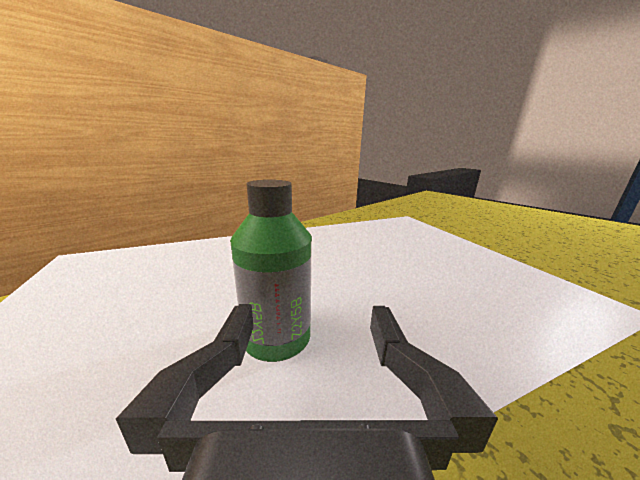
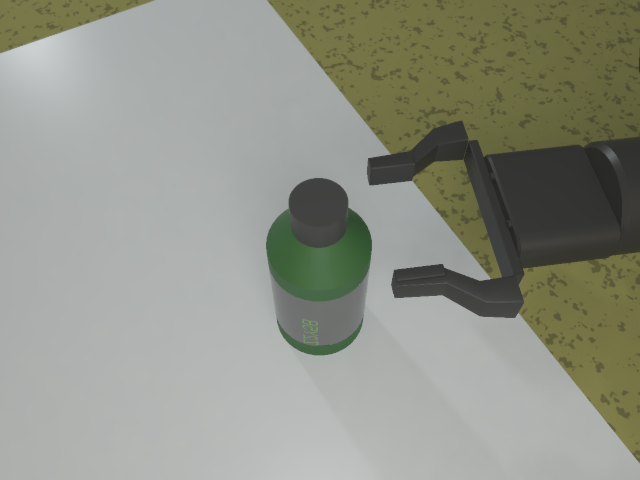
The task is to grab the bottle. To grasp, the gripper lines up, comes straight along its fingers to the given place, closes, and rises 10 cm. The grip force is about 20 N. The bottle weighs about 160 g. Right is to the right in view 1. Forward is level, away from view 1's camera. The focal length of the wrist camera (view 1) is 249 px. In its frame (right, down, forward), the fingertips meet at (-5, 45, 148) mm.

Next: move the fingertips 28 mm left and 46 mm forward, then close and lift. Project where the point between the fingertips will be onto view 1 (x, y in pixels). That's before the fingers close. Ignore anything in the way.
(277, 276)

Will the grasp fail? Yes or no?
No

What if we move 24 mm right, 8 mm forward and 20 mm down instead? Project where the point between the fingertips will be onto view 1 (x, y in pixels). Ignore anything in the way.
(349, 334)

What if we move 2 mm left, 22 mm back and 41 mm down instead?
(306, 399)

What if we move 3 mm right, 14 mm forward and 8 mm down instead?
(317, 312)

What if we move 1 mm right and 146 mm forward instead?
(317, 231)
